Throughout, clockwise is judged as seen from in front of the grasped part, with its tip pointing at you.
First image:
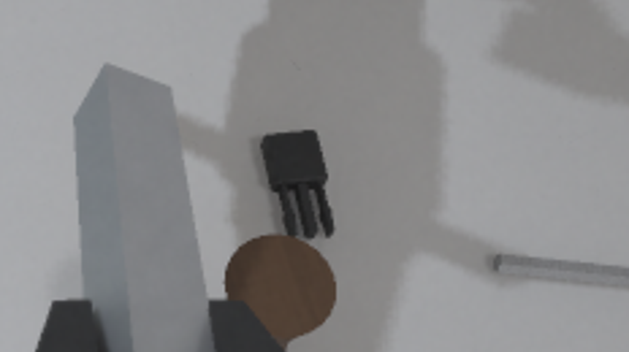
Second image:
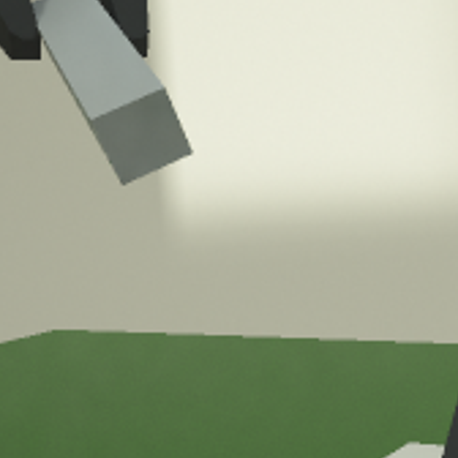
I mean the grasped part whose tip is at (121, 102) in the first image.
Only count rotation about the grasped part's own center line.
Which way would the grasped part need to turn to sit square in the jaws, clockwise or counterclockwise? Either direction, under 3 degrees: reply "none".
clockwise

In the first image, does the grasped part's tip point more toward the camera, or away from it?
away
